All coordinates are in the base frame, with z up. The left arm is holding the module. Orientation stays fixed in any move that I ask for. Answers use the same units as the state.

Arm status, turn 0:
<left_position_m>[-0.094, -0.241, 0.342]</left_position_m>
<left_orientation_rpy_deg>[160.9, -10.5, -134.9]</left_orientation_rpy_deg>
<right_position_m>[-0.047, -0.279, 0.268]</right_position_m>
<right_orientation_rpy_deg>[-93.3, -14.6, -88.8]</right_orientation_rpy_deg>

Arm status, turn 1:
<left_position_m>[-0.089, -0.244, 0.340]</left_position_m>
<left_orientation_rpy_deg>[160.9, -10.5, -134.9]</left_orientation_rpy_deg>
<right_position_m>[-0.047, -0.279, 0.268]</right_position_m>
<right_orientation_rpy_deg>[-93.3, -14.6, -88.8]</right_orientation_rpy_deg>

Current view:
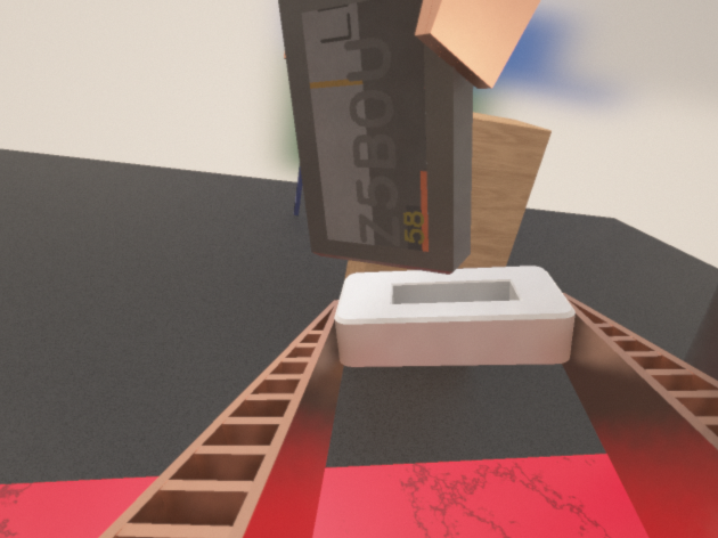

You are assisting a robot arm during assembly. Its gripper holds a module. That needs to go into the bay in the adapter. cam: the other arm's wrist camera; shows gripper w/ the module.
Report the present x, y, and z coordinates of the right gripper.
[-0.047, -0.279, 0.268]
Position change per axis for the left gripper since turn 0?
[0.005, -0.003, -0.002]
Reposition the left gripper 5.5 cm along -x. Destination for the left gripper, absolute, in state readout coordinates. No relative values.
[-0.144, -0.244, 0.340]
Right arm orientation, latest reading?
[-93.3, -14.6, -88.8]
